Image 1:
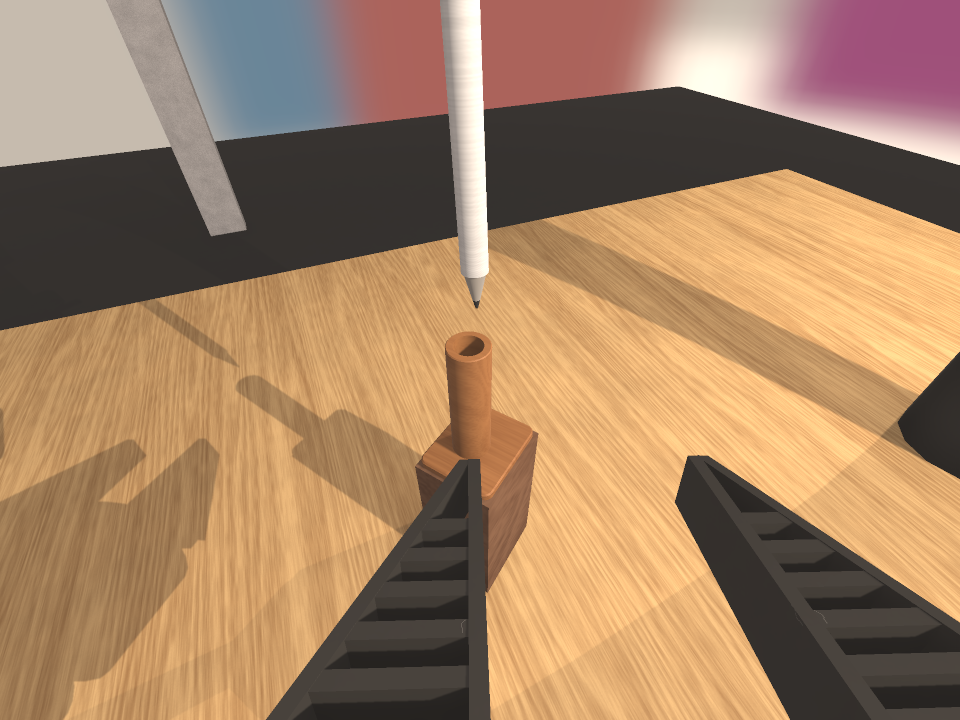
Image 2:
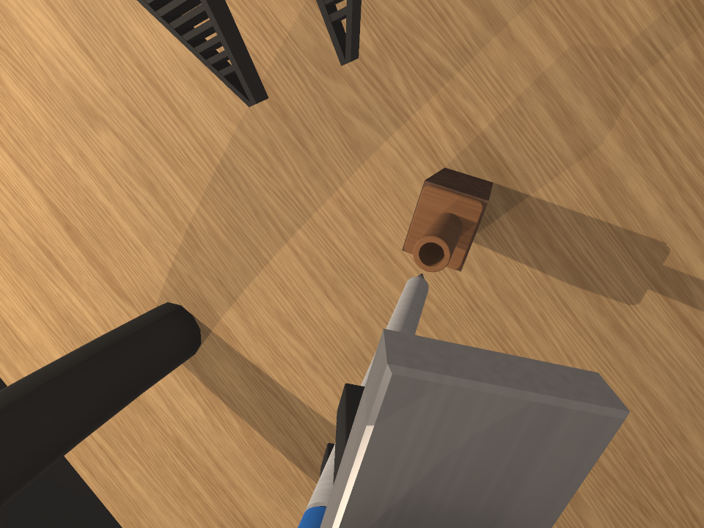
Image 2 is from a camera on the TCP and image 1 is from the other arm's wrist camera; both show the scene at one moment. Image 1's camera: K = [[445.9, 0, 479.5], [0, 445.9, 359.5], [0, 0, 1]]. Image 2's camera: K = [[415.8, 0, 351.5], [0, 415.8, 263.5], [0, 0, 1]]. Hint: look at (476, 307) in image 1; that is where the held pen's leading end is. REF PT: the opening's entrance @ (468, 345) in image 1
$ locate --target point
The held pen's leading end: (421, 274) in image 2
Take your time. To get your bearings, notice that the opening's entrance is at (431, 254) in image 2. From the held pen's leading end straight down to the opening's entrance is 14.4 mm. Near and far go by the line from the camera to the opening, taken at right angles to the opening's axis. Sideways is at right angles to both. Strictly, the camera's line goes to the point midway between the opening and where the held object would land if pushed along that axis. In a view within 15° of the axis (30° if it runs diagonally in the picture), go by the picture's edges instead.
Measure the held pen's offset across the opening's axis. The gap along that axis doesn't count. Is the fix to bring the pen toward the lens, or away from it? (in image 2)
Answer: Toward the lens, 6.1 mm.
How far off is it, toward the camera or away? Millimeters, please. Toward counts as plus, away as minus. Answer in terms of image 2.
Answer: -6.1 mm
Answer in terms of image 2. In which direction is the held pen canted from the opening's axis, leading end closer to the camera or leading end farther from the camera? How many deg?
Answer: 1° closer
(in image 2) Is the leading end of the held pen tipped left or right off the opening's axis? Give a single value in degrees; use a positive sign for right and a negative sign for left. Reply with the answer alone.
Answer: -4
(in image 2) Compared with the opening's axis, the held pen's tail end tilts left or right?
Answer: right
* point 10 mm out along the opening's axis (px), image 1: (467, 325)
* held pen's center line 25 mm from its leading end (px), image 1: (473, 246)
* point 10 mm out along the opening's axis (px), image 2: (427, 260)
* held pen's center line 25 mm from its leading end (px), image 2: (413, 296)
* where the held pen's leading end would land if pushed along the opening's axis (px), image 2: (427, 265)
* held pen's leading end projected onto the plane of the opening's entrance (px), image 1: (477, 337)
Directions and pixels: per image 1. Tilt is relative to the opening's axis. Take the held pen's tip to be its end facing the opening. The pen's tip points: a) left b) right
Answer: b
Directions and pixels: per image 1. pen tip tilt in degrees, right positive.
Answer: 2
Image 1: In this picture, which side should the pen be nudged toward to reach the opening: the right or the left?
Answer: It should be nudged toward the left.
